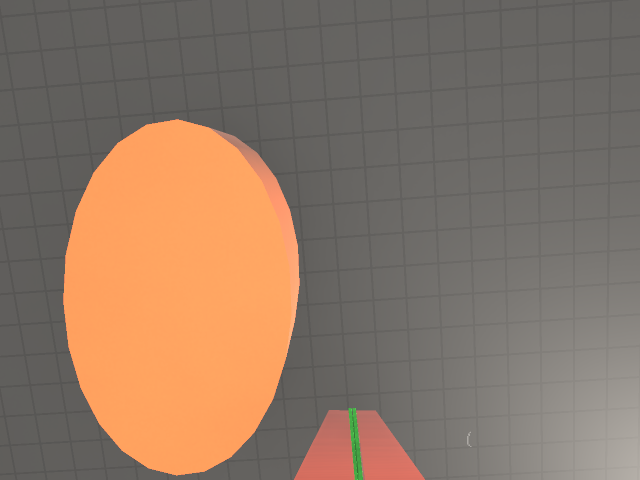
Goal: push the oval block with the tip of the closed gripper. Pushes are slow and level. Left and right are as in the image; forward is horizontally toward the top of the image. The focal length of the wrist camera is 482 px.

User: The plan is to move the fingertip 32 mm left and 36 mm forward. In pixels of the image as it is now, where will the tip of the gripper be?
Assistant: [232, 296]

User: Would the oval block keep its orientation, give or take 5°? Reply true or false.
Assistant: true
